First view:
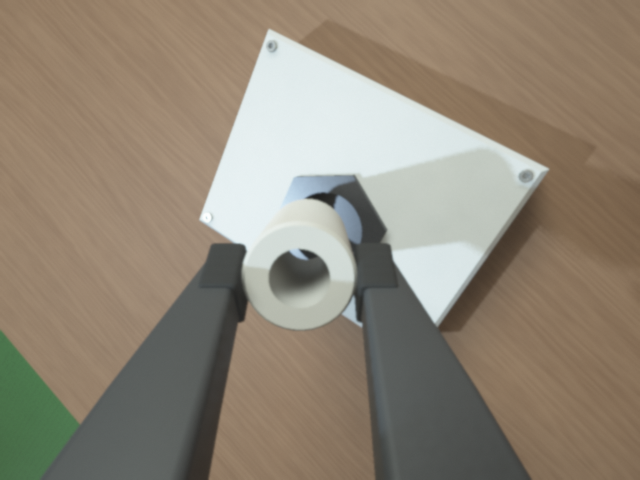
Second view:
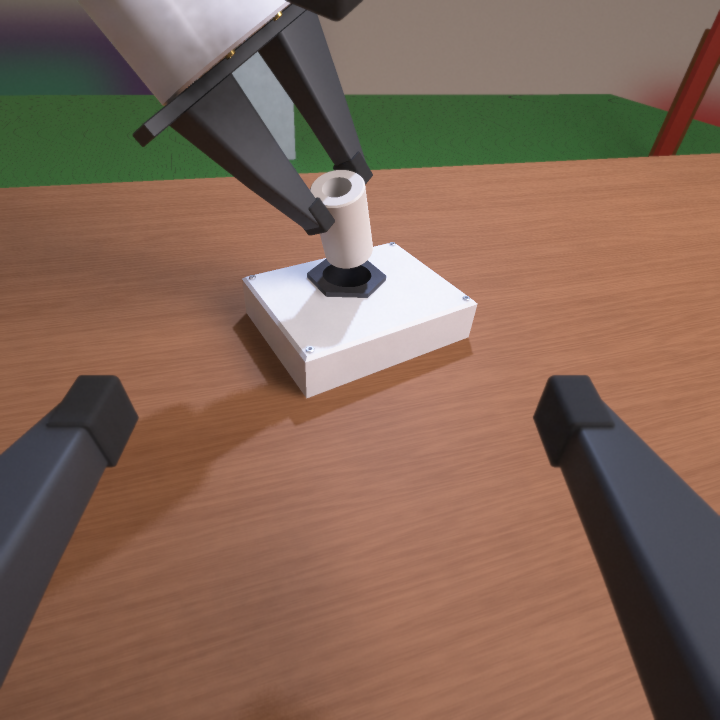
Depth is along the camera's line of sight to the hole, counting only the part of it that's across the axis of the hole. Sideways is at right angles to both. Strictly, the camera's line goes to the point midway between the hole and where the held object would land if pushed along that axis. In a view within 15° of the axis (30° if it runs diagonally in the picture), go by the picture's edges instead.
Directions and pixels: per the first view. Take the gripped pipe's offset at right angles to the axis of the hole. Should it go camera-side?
Yes.
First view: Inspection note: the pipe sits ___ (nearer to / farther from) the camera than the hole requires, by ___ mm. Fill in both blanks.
Farther from, 1 mm
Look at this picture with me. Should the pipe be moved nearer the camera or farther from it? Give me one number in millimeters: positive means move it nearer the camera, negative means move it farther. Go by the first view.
+1 mm
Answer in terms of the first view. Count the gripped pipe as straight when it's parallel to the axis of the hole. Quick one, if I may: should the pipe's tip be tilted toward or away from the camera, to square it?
Toward
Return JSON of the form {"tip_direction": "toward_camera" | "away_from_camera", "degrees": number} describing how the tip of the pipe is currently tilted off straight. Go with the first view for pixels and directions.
{"tip_direction": "away_from_camera", "degrees": 19}
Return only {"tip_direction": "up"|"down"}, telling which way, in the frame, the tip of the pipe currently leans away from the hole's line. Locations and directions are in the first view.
{"tip_direction": "up"}
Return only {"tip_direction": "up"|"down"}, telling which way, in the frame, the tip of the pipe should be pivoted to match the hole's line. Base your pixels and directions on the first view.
{"tip_direction": "down"}
